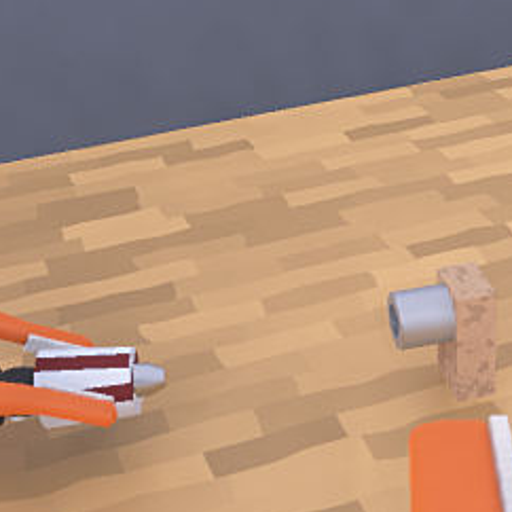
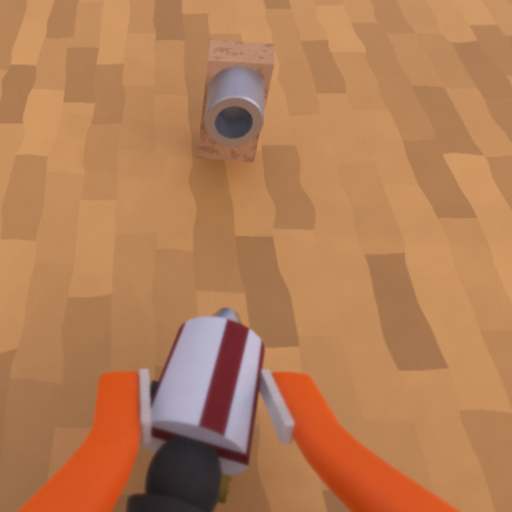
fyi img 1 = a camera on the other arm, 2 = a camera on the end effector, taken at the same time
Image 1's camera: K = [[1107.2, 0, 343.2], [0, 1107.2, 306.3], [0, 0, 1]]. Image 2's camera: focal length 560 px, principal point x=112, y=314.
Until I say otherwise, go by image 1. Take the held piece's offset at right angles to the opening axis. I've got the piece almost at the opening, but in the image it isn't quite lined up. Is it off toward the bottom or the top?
bottom
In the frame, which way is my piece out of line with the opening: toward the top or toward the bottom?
bottom
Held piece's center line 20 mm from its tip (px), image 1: x=87, y=385
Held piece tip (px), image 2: x=228, y=314
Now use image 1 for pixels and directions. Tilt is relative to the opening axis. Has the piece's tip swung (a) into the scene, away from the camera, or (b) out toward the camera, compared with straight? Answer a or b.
b
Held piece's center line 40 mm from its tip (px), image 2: x=179, y=497
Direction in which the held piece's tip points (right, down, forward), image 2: [0.32, -0.77, 0.55]
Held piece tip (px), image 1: x=165, y=377
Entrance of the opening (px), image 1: x=394, y=321
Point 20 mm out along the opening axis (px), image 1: x=320, y=334
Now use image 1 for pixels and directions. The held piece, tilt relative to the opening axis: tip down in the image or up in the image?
Down
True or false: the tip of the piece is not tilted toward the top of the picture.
True
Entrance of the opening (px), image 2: x=233, y=122
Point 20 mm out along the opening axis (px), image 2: x=229, y=171
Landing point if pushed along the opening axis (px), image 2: x=239, y=135
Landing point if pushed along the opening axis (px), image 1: x=396, y=337
